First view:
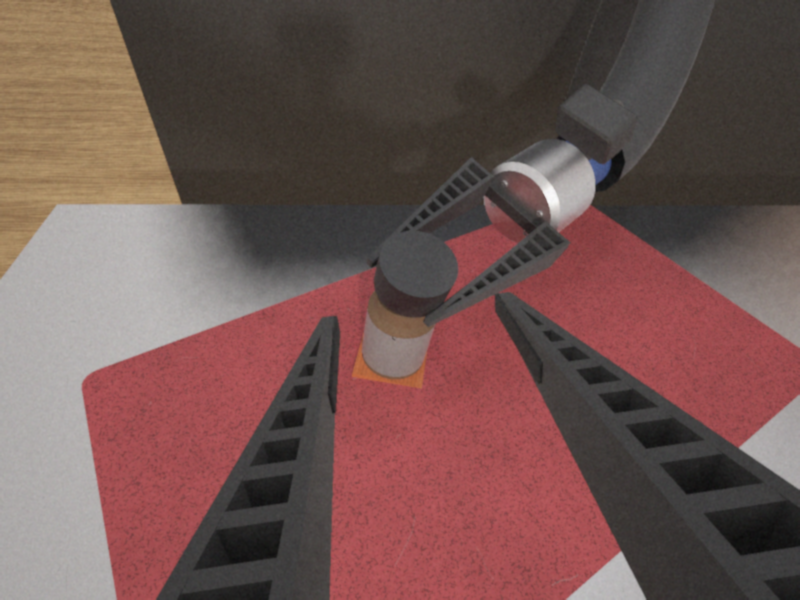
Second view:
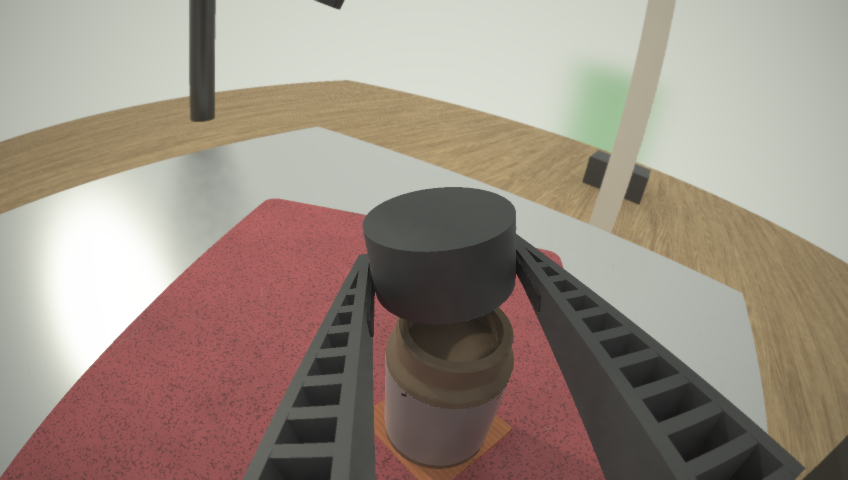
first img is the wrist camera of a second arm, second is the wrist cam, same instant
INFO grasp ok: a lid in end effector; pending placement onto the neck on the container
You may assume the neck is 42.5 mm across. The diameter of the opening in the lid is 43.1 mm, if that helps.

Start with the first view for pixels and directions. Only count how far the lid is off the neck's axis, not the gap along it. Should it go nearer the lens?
No
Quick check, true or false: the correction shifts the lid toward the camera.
False
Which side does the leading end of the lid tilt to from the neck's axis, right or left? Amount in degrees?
left, 5 degrees
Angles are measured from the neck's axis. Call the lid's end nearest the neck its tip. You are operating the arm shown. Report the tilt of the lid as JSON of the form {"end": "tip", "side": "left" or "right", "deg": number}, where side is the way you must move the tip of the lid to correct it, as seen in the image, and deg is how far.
{"end": "tip", "side": "right", "deg": 5}
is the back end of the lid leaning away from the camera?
no
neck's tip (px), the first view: (406, 294)
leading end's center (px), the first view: (410, 284)
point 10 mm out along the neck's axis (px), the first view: (408, 283)
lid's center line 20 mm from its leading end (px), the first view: (417, 266)
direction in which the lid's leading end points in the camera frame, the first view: [-0.19, 0.50, 0.84]
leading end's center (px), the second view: (444, 279)
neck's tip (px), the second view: (456, 325)
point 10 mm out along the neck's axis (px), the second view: (459, 304)
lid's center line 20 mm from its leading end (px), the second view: (439, 226)
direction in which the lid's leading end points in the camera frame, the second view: [0.10, 0.88, 0.46]
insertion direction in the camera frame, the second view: [-0.08, 0.84, 0.53]
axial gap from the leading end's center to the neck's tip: 1.66 cm
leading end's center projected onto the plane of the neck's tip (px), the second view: (439, 315)
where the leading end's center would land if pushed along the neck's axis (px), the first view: (406, 302)
